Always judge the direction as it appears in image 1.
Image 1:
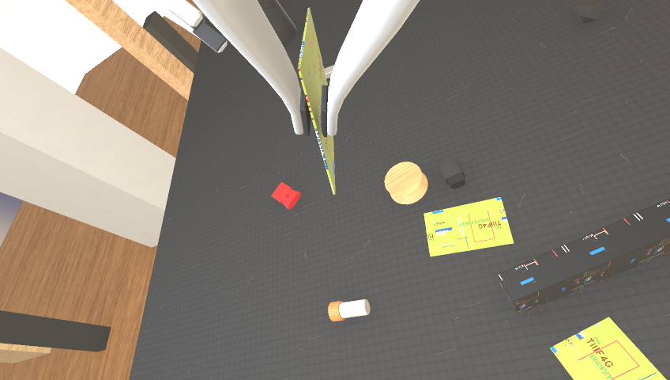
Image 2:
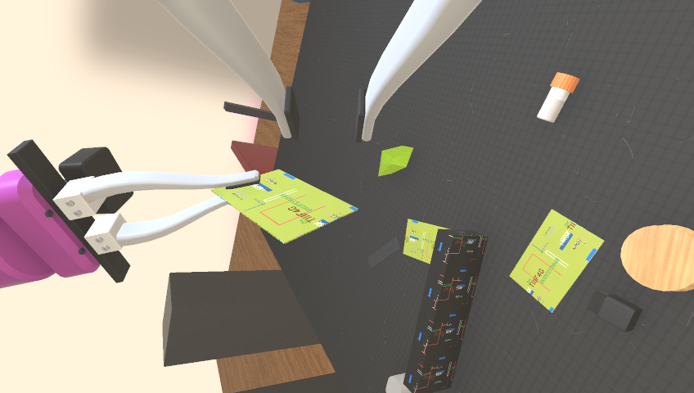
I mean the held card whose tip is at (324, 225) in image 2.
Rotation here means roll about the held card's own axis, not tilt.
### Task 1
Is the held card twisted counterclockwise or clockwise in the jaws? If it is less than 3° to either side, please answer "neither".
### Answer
Counterclockwise
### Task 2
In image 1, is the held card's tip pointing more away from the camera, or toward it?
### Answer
Away
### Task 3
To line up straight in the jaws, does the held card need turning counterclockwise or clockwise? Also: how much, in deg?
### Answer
Clockwise, 14.0°
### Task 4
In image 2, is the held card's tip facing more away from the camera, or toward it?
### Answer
Toward
